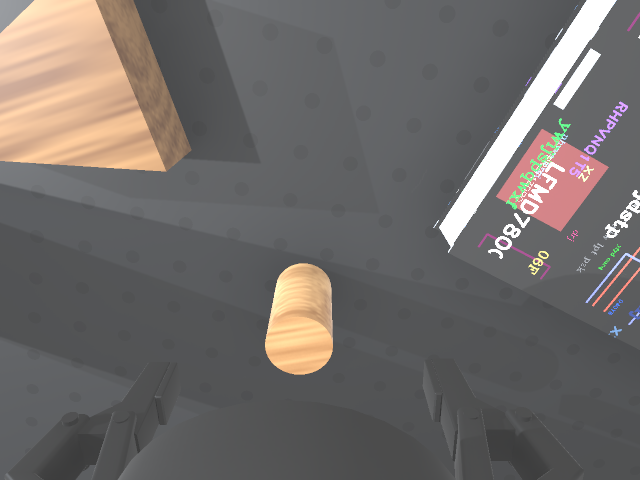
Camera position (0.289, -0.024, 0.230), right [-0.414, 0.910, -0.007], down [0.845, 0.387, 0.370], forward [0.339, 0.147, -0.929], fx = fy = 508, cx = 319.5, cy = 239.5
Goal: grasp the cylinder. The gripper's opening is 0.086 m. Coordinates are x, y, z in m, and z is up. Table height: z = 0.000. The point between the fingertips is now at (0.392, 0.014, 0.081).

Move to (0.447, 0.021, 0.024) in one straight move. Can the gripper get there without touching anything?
Yes
